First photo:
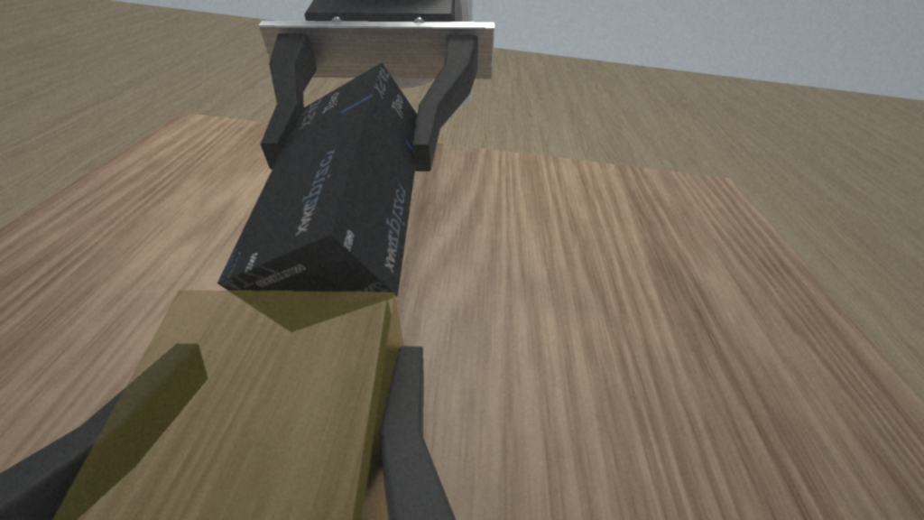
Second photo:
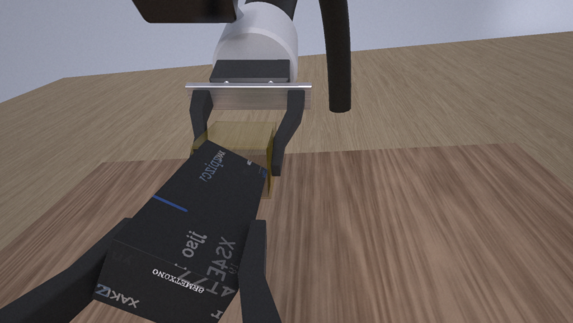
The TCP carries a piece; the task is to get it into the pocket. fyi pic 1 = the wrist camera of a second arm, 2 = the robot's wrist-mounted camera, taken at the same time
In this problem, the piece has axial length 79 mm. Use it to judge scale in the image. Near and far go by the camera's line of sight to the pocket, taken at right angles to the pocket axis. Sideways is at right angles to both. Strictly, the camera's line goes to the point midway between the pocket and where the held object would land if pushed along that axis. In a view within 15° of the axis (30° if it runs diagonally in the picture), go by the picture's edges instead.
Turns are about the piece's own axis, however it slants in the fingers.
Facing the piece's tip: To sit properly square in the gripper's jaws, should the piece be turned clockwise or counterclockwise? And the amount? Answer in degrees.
28.8 deg clockwise

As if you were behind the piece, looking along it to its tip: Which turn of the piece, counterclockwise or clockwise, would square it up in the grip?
Counterclockwise
